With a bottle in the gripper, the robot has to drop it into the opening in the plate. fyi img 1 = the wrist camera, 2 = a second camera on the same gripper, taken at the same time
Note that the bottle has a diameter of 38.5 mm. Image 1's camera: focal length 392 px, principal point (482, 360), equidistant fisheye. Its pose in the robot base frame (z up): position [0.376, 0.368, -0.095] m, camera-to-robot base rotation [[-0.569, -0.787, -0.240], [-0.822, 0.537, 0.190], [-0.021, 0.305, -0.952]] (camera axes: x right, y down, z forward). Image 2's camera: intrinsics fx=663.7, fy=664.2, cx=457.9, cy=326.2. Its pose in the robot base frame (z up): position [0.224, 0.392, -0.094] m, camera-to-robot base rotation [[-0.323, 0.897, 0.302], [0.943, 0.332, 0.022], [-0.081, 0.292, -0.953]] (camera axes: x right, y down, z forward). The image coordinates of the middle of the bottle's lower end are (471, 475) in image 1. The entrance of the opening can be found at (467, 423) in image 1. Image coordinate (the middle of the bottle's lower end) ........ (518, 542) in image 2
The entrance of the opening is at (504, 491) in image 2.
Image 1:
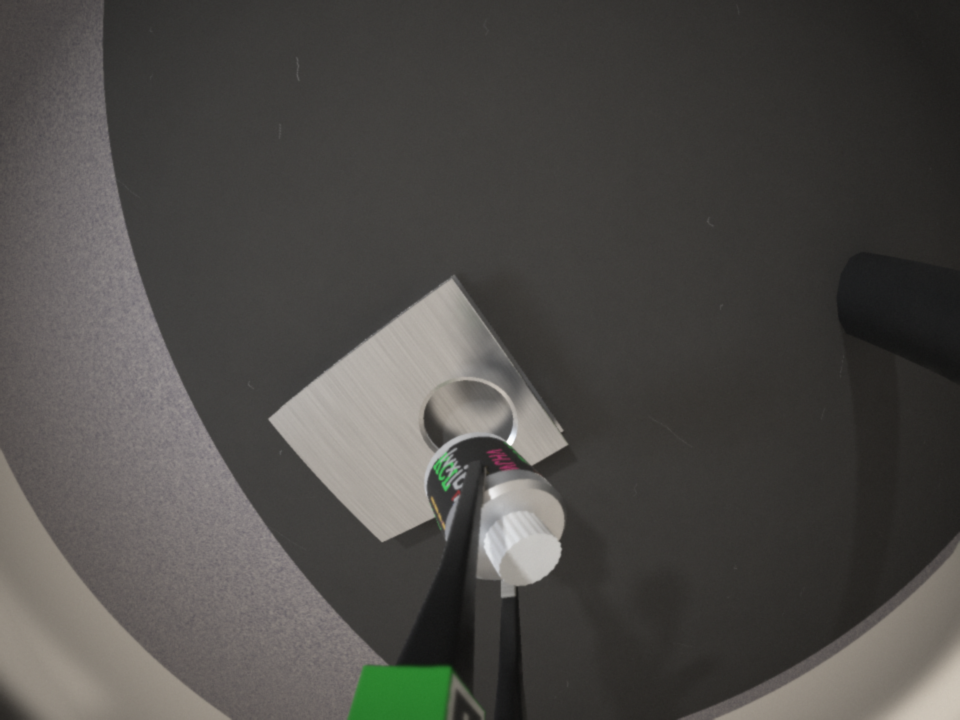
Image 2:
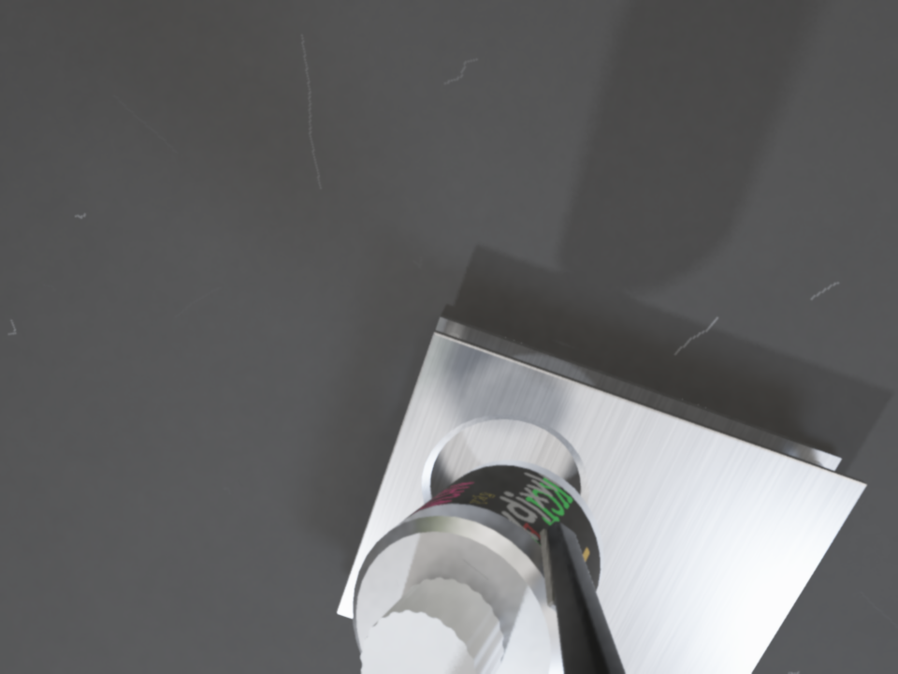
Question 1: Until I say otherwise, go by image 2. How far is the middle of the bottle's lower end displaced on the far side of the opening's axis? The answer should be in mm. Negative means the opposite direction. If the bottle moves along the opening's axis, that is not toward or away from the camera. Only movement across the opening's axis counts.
-6

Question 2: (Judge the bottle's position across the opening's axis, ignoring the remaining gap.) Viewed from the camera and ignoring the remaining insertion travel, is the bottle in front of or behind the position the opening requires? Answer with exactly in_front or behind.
in_front

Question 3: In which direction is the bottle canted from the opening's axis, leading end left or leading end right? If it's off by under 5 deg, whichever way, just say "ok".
right

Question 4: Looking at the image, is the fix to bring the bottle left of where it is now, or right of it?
The fix is to bring it left.

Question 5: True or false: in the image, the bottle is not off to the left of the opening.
True

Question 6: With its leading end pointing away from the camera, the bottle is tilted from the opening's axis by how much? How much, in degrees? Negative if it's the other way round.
13

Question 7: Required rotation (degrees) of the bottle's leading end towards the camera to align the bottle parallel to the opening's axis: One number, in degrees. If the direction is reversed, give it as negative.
13
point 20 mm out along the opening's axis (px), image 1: (465, 445)
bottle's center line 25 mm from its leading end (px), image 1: (494, 508)
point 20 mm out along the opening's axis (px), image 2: (503, 534)
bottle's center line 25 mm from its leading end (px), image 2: (482, 590)
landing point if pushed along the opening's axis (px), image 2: (517, 470)
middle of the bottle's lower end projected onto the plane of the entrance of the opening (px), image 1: (474, 436)

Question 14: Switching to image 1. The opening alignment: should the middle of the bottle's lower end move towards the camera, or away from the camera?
towards

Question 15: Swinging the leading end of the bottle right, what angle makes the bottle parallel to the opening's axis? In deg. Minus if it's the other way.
19
